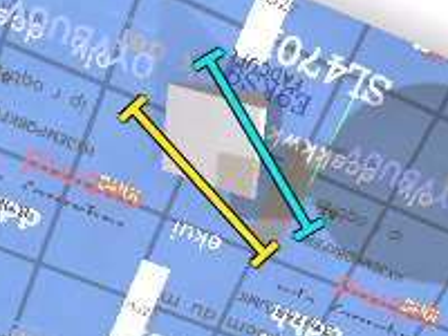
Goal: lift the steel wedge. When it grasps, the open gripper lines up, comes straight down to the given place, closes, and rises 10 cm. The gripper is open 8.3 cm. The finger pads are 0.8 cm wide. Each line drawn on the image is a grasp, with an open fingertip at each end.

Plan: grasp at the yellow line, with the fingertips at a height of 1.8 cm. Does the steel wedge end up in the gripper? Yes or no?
No
